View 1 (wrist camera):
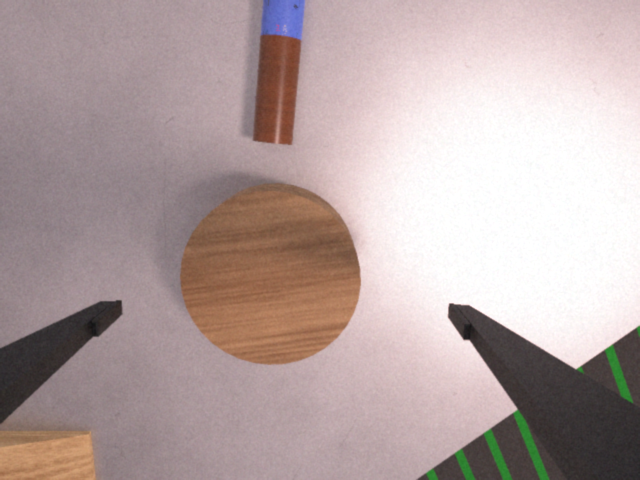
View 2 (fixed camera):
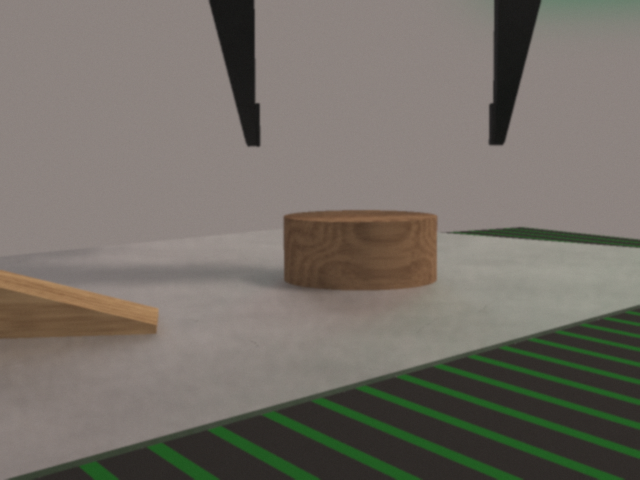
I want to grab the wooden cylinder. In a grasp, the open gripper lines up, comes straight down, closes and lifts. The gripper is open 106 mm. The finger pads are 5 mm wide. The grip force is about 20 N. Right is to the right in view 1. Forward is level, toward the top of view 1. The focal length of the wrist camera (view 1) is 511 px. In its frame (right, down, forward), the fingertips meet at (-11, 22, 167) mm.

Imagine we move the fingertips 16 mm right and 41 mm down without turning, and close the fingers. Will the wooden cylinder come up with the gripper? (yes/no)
no

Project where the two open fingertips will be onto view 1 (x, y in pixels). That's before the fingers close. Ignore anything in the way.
(199, 273) and (461, 275)

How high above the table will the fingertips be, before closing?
20 mm
